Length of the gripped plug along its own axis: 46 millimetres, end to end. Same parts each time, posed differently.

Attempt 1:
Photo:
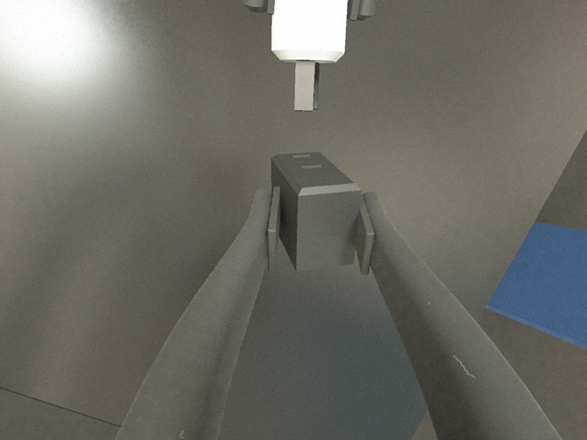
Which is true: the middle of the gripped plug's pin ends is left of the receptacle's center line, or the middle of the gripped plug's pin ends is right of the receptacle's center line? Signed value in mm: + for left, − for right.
+1
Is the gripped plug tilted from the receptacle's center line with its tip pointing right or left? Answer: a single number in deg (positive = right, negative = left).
0.0
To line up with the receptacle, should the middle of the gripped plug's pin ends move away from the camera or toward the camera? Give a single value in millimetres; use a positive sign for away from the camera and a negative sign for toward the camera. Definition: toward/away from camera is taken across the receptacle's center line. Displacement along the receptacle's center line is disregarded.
-3
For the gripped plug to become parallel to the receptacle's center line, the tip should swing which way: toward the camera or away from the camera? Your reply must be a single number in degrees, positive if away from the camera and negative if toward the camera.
+7.9
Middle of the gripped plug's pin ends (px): (306, 110)

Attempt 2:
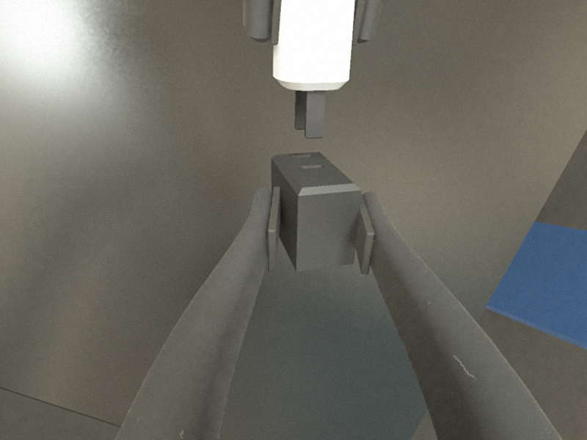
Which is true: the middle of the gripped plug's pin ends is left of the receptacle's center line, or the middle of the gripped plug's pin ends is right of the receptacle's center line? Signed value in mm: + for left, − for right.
0
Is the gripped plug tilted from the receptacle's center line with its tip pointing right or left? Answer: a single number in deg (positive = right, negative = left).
0.0
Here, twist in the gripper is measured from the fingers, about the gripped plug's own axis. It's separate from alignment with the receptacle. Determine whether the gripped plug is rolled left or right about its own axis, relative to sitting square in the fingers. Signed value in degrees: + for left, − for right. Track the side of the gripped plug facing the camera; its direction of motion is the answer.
0.0
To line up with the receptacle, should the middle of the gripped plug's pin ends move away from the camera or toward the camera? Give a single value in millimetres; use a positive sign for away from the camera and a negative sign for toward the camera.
0
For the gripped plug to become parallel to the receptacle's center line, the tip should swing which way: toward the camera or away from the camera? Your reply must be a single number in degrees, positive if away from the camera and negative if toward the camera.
0.0
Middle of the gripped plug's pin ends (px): (308, 133)

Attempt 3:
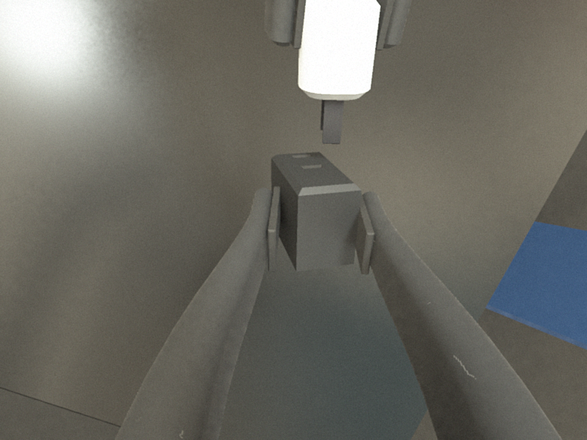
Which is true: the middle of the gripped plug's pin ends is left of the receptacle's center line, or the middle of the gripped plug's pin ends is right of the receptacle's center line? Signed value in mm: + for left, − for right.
-8
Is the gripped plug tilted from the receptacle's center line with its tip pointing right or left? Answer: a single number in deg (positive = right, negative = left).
-0.4
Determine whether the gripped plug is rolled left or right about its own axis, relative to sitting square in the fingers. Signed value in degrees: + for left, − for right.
+15.1
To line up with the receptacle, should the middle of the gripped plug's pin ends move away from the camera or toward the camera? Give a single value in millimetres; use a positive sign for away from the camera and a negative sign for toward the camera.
-3
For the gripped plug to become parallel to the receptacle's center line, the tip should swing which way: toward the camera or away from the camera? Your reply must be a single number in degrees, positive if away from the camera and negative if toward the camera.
-7.8
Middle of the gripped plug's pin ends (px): (329, 136)

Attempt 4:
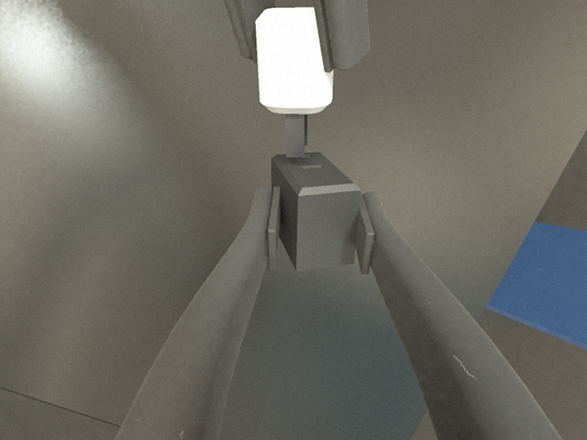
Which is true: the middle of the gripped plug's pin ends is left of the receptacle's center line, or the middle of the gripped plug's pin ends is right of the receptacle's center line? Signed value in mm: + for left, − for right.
+4
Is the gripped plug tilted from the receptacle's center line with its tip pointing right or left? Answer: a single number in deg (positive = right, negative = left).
+1.6
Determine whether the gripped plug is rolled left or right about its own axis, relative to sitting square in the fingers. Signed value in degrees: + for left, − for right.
-30.3
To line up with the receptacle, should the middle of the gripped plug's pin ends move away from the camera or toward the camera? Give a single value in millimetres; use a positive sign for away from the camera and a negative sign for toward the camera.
+1
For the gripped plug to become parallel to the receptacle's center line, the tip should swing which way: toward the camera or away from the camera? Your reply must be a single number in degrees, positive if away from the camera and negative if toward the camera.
-4.5
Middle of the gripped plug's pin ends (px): (297, 151)

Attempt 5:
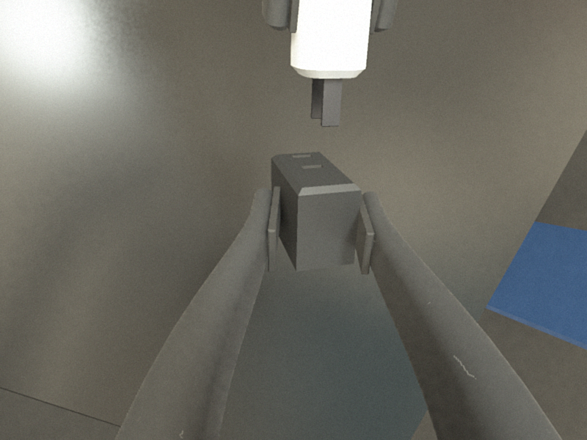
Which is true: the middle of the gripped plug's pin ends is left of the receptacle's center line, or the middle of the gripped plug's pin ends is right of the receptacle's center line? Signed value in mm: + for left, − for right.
-6
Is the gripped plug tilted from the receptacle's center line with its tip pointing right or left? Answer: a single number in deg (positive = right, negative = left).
0.0
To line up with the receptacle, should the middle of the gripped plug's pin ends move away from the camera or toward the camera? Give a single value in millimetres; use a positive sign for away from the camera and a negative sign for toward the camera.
-4
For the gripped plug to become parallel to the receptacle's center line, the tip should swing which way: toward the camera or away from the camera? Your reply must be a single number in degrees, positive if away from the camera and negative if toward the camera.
0.0
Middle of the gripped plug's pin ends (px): (324, 122)
